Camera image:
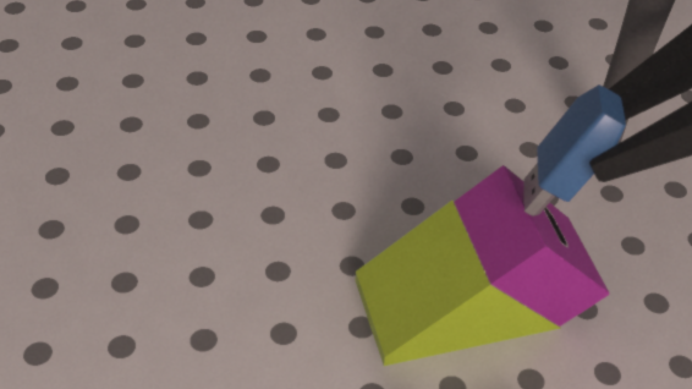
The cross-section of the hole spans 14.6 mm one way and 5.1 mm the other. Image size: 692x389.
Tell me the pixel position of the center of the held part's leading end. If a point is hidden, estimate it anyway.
[530, 199]

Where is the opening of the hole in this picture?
[554, 225]

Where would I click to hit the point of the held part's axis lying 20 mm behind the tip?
[579, 143]

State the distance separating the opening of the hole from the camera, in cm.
24.8 cm

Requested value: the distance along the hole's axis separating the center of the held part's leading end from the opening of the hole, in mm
1.8

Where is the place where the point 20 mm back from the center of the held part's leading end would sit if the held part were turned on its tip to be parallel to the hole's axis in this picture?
[596, 152]

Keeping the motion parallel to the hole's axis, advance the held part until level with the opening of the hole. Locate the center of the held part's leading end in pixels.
[525, 203]

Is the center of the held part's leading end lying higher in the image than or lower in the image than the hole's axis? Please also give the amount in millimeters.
9.1 mm higher

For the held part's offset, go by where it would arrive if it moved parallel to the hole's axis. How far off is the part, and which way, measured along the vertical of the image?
9.1 mm toward the top

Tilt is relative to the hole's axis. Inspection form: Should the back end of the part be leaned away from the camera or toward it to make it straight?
The back end should be leaned 17° away from the camera.

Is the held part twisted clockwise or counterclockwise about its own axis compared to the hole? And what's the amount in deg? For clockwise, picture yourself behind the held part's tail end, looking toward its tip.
26° clockwise

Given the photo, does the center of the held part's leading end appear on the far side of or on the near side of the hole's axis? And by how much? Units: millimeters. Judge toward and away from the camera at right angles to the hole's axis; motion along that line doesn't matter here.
14.6 mm to the near side
